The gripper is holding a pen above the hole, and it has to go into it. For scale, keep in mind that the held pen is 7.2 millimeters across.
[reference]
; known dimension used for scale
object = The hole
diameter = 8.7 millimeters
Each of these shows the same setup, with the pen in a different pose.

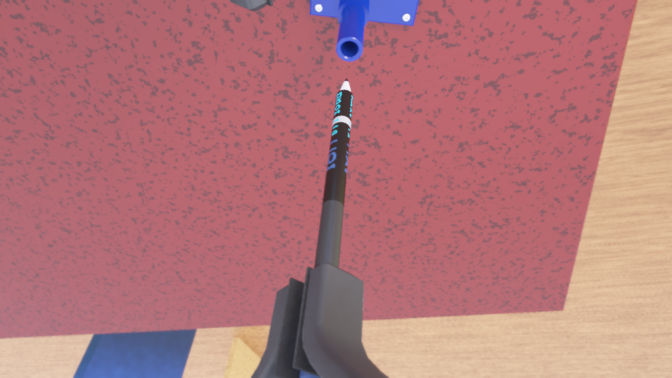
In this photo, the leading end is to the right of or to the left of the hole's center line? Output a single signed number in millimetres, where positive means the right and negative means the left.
0.2

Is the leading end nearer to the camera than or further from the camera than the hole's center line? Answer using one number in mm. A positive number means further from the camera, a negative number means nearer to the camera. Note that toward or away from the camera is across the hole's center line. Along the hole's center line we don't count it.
-1.9
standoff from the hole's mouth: 28.5 mm

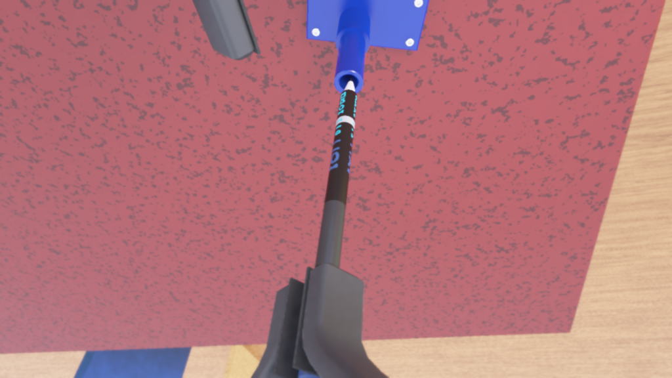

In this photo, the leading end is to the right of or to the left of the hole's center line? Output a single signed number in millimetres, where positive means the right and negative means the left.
1.0

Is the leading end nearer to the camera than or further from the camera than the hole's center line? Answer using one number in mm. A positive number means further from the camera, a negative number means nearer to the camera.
-3.6
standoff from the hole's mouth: 1.7 mm

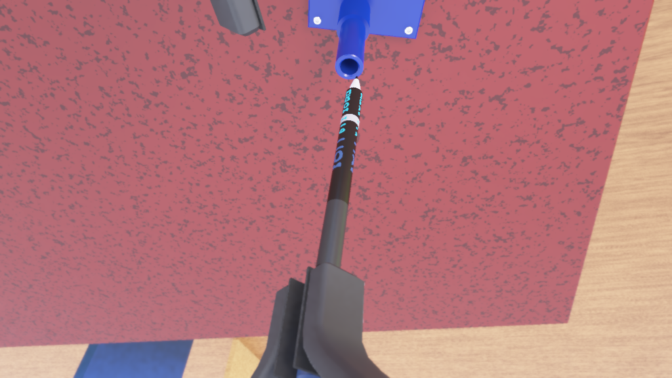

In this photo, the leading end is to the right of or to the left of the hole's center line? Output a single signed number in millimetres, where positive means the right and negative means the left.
3.8

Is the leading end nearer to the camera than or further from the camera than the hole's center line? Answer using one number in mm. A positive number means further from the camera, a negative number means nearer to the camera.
-3.6
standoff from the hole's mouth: 12.5 mm

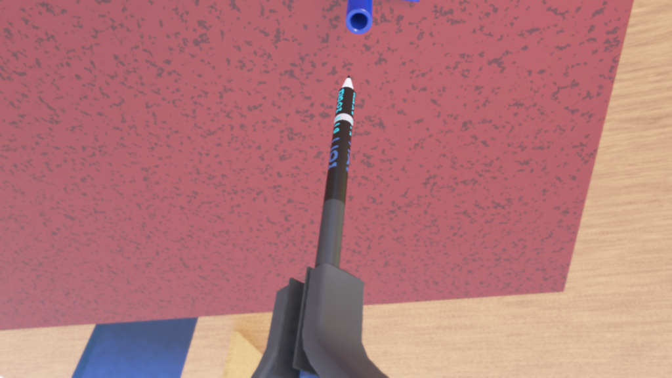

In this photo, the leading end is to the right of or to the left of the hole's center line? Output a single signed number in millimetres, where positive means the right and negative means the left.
-3.1

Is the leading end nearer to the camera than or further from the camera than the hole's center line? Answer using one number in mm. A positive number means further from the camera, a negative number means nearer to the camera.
4.2
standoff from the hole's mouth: 41.4 mm

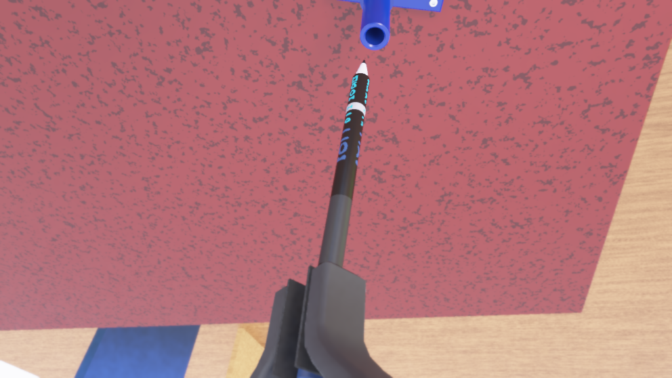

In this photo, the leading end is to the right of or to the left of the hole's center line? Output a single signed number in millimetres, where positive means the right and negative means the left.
-3.8

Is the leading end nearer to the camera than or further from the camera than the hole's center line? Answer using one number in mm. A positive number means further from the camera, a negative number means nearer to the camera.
1.7
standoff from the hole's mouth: 16.7 mm

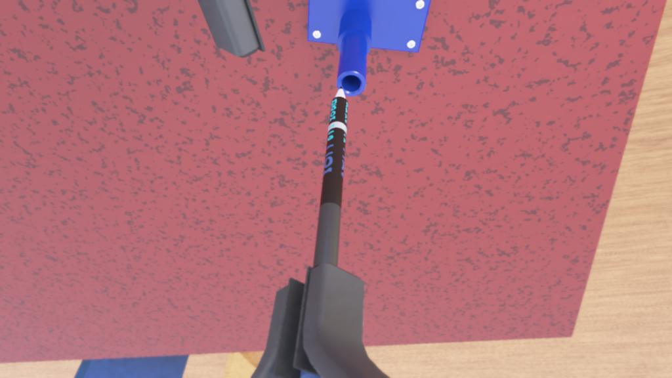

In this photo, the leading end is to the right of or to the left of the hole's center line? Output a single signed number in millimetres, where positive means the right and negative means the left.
-4.4

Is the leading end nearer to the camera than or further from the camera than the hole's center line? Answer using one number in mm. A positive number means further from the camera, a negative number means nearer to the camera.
1.6
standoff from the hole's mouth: 0.2 mm

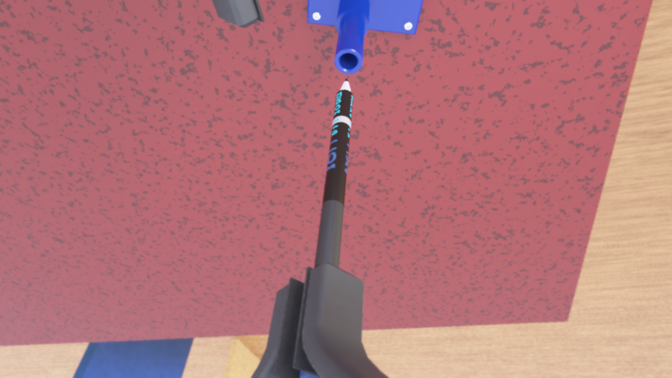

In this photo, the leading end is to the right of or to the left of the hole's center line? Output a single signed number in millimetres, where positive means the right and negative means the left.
0.0

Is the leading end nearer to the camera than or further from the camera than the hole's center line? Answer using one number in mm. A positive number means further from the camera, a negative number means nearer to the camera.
0.0
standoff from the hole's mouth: 13.9 mm

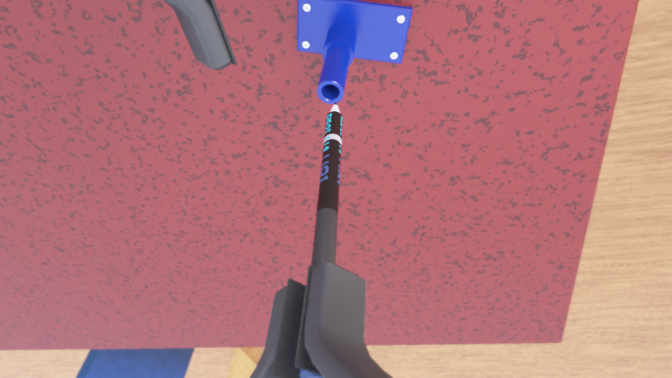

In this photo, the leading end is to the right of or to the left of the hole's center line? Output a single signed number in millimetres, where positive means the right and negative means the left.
3.4

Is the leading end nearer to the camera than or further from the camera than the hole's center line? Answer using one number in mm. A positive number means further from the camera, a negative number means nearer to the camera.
-2.5
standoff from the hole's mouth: 10.8 mm
